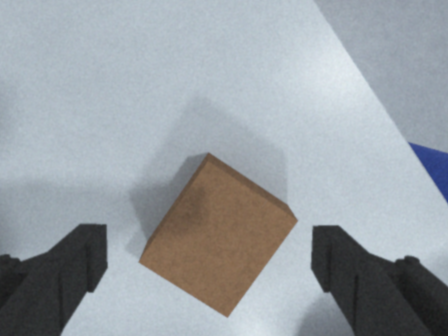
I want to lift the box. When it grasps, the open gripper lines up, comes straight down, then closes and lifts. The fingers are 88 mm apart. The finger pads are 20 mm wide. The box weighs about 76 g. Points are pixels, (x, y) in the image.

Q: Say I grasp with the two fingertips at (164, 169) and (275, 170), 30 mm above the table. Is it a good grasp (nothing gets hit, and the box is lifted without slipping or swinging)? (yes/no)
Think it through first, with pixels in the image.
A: Way in: clear.
The fingers overlap it by 6 mm from their tips.
They meet a corner or a slope.
That's too steep for friction to hold.
Answer: no
